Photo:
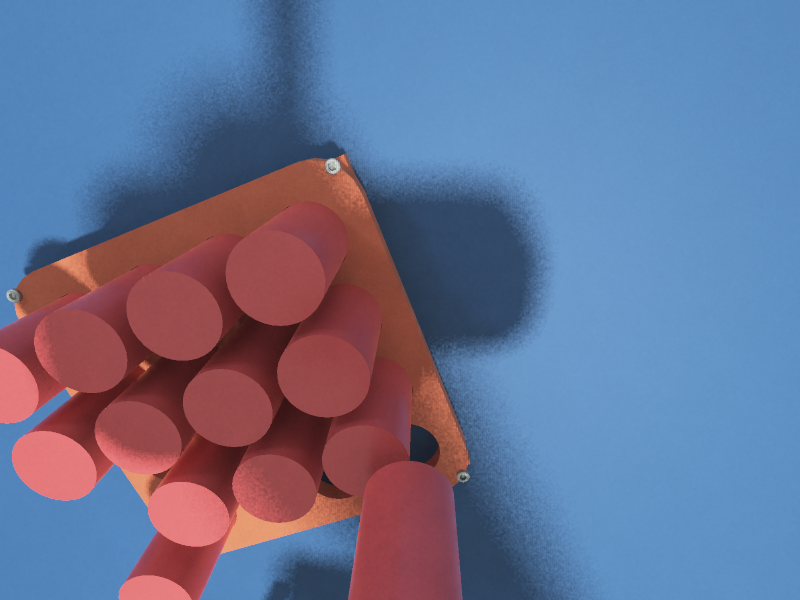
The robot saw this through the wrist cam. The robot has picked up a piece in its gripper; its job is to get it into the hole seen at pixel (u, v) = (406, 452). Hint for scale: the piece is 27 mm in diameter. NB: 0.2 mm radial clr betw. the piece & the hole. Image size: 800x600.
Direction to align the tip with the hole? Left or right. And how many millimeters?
1.5 mm left
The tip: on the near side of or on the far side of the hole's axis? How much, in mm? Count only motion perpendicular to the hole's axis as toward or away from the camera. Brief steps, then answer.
Tip at x=409, y=497, hole at x=406, y=452
Gap along the axis ≈ 50.6 mm
Pushed straight in, it lands at x=412, y=405
Its miss has a component of 46.5 px to the near side
Scale that way ≈ 2.1 px/mm
Offset = 46.5 / 2.1 = 22.1 mm
=> 22.1 mm to the near side
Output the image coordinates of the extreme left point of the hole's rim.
x=373, y=450
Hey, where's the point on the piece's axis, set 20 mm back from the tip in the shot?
x=407, y=552
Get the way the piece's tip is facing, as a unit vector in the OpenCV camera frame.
[0.04, -0.35, 0.94]
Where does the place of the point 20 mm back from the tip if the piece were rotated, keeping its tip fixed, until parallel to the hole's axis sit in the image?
x=407, y=552
